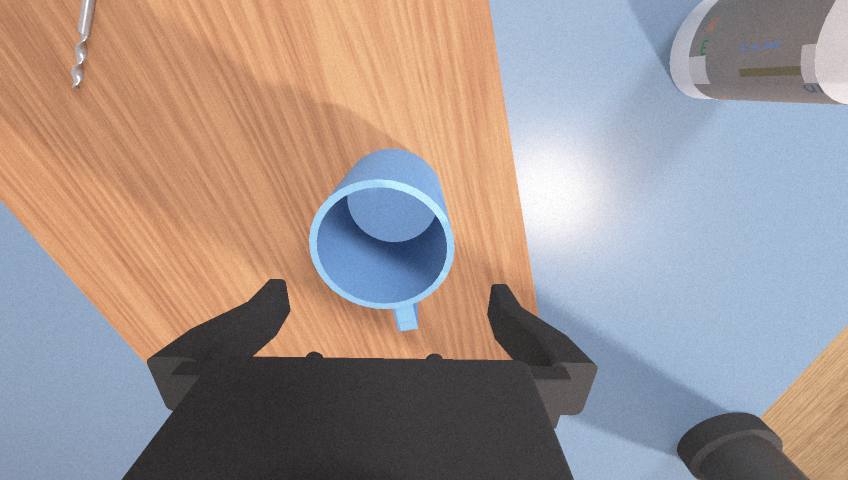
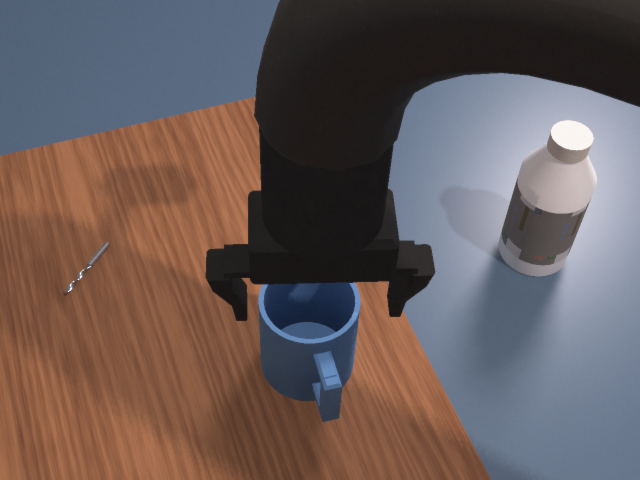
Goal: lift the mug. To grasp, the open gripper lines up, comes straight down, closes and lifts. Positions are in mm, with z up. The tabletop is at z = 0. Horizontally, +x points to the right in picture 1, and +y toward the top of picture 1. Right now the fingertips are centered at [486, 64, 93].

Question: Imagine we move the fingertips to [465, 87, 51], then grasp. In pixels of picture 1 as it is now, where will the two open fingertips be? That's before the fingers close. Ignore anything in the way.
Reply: [270, 215] and [439, 220]

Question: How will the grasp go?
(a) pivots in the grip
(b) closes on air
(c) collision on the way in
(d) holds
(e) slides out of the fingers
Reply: c

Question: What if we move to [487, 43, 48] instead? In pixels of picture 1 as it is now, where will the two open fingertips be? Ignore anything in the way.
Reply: [323, 280] and [473, 283]

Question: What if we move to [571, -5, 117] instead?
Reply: [474, 441] and [659, 442]
